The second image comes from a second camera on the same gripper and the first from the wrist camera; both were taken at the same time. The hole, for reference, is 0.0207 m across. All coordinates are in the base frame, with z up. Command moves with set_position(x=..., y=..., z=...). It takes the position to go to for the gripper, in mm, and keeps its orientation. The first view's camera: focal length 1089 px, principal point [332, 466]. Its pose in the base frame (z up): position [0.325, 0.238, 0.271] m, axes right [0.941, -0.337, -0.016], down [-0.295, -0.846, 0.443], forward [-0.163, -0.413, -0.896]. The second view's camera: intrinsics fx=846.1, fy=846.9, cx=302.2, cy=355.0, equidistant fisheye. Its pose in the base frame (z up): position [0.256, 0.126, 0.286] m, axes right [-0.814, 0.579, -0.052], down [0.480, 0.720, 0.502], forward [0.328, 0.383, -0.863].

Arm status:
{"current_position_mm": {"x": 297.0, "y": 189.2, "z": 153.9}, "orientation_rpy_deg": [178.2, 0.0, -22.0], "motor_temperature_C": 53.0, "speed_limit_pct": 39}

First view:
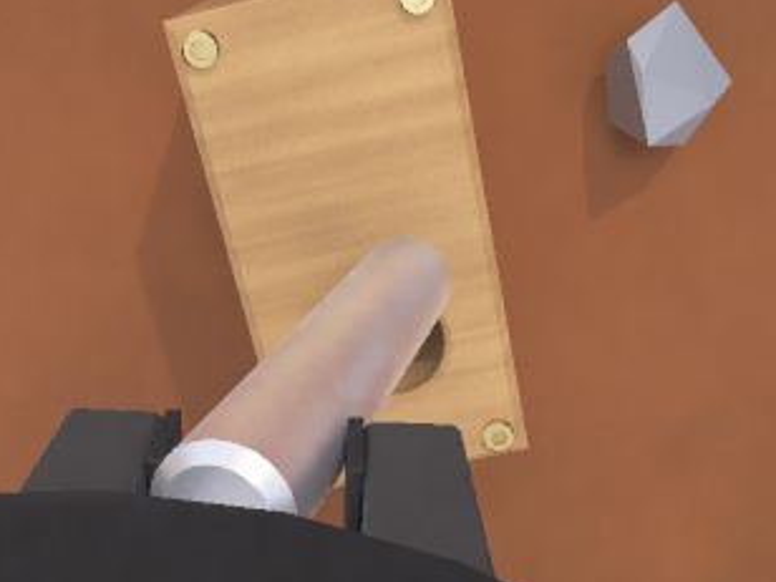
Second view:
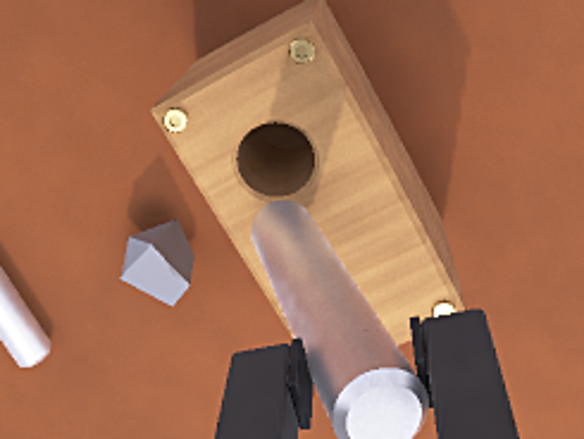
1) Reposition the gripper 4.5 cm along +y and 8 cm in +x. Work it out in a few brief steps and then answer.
Now at {"x": 297.0, "y": 189.2, "z": 153.9}
Move by {"x": 80.0, "y": 45.0, "z": 0.0}
x: 297.0 + 80.0 = 377.0
y: 189.2 + 45.0 = 234.2
z: 153.9 + 0.0 = 153.9
Answer: set_position(x=377.0, y=234.2, z=153.9)
